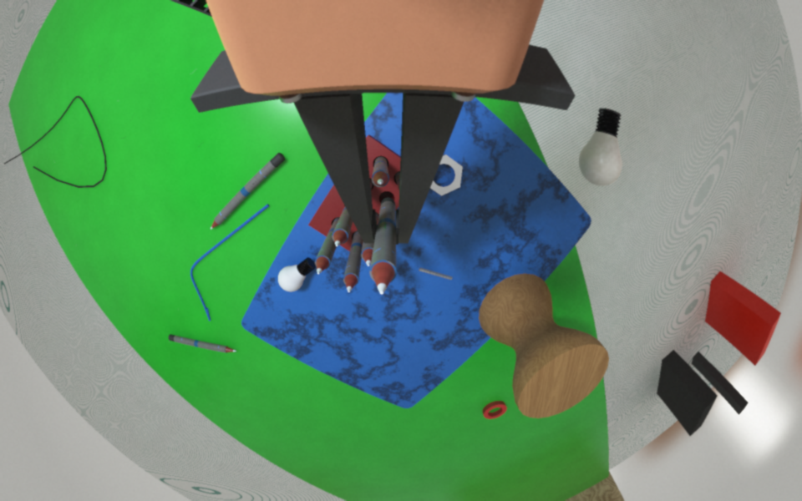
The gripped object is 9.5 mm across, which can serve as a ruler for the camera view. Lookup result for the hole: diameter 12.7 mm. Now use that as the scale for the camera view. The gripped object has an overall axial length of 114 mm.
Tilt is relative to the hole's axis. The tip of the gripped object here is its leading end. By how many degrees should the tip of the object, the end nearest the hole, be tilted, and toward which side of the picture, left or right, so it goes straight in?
2.4° to the left
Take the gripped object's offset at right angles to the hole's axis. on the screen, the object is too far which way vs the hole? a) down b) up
b
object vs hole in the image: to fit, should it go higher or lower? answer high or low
low
